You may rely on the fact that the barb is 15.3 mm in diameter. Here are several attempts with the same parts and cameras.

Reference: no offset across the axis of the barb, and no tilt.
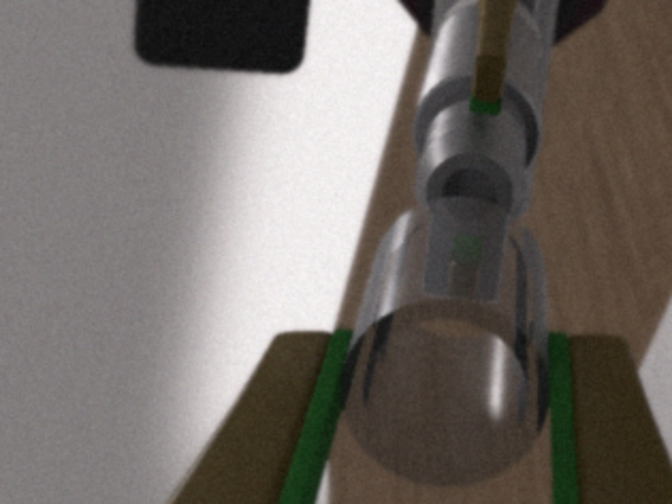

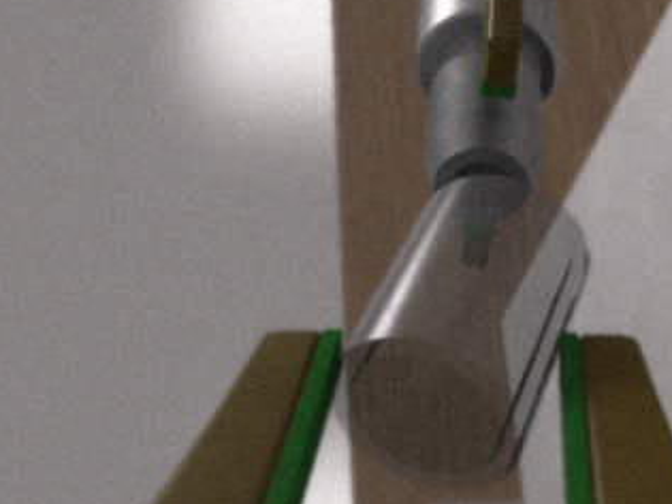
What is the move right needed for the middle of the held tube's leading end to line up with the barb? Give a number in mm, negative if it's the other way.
-3.0

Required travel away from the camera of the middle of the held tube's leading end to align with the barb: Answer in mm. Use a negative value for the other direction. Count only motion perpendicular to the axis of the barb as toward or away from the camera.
2.2

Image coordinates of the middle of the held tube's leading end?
[505, 245]

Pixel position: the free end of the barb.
[481, 186]

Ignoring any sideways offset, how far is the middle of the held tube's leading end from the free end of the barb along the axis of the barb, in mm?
13.5 mm

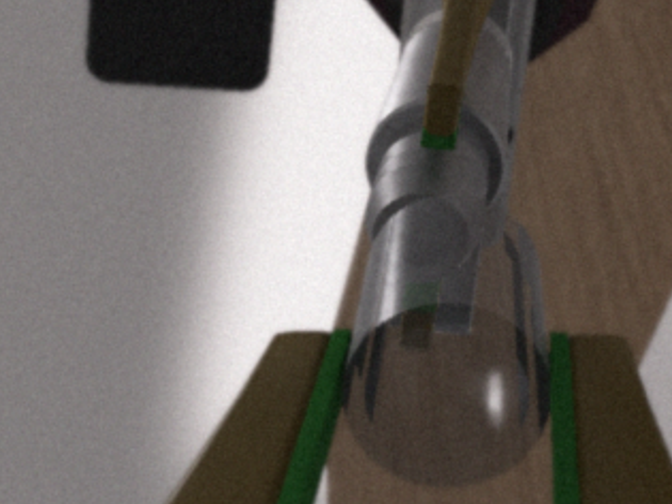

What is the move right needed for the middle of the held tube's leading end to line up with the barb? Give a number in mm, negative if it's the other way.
-4.6

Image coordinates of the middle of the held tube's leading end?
[453, 273]

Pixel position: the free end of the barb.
[420, 238]

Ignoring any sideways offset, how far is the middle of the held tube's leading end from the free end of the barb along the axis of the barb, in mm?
9.8 mm

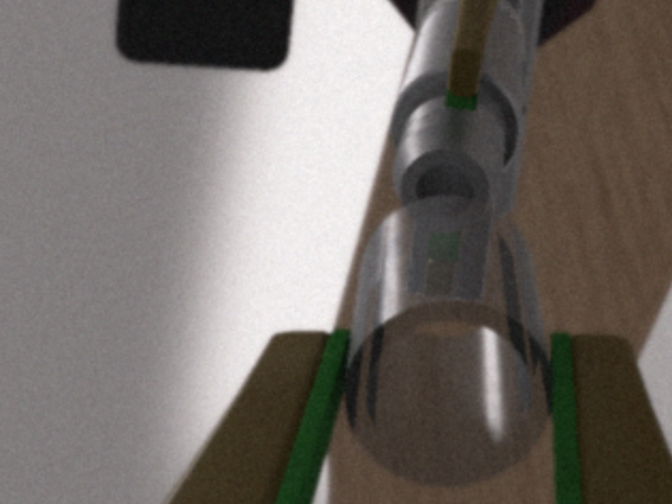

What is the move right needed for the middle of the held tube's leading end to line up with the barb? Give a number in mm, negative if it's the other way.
-1.9

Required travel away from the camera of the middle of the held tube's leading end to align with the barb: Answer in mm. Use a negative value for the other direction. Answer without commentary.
-1.0

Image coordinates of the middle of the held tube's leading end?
[447, 275]

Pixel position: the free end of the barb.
[444, 191]

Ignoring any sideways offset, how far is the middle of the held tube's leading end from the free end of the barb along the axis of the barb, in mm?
23.4 mm

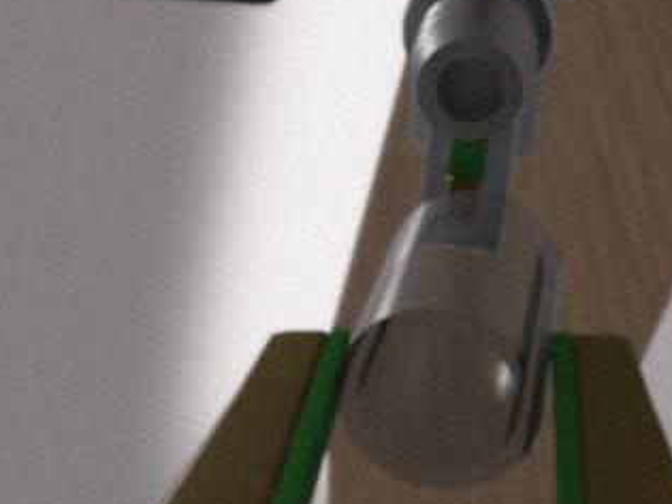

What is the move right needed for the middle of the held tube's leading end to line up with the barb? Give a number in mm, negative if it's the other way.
-3.1

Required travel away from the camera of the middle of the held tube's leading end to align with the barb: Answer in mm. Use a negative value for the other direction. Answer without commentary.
-20.8

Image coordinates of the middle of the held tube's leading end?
[476, 268]

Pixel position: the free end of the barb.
[469, 90]

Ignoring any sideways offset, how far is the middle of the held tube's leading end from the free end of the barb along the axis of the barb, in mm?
1.3 mm

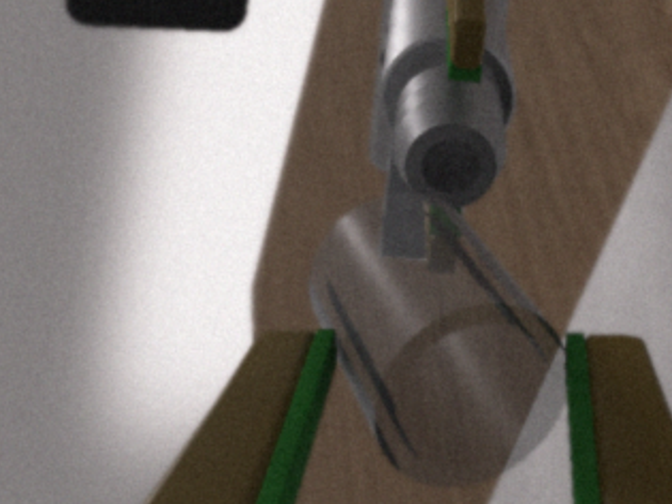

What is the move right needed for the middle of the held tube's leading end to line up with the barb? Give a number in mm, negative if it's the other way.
6.5

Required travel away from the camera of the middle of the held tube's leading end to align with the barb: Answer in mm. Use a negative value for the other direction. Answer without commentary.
-4.4

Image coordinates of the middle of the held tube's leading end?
[394, 272]

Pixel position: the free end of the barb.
[450, 166]

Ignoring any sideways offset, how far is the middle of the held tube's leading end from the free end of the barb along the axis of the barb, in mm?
21.0 mm

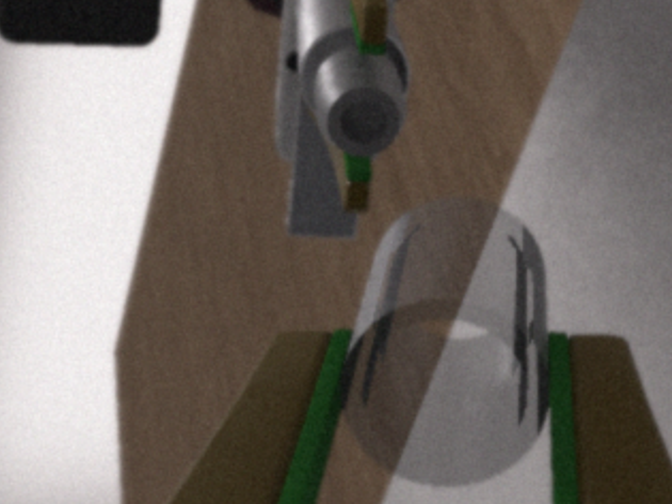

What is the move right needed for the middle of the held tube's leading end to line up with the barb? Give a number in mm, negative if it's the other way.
-7.5

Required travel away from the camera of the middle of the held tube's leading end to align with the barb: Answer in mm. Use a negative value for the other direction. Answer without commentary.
0.2

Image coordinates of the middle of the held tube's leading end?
[459, 276]

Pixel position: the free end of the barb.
[363, 122]

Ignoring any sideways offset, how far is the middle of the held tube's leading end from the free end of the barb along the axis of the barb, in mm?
63.8 mm

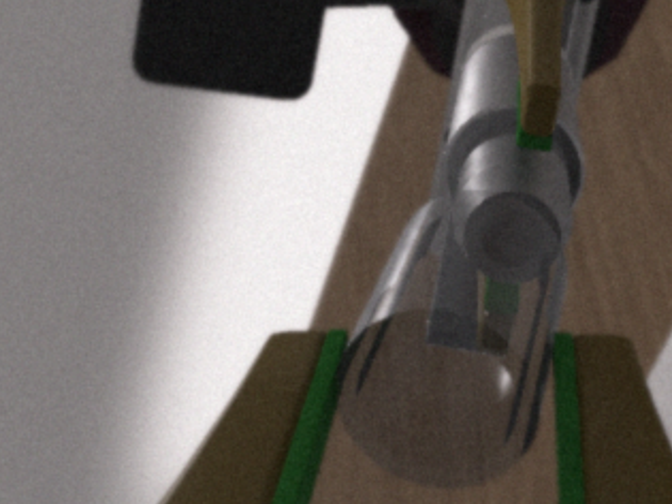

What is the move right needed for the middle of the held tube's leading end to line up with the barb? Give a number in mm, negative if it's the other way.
3.4

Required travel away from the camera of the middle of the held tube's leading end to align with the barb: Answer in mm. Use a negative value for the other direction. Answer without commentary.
-0.3

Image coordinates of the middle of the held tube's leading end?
[481, 267]

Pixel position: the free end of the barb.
[512, 237]

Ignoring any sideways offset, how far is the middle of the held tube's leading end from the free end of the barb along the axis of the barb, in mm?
9.3 mm
